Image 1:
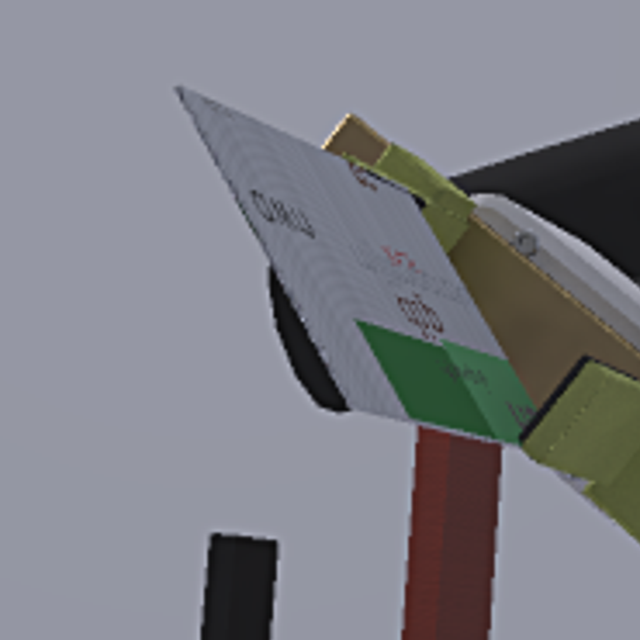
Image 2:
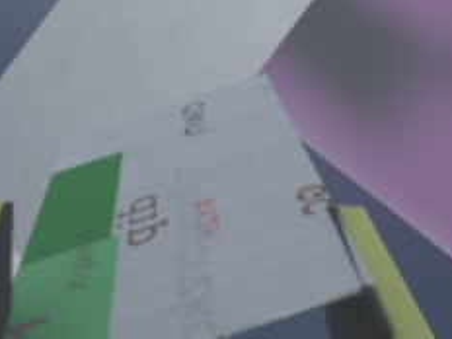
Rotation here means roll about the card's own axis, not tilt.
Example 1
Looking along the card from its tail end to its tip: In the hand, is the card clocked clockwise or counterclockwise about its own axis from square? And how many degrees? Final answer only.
18.6° counterclockwise
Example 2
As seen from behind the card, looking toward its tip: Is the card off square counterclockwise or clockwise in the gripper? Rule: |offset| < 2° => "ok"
Counterclockwise
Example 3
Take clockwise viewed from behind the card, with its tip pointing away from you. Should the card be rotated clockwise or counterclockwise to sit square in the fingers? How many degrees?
18.6° clockwise
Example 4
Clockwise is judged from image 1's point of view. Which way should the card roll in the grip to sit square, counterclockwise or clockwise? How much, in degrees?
18.6° counterclockwise
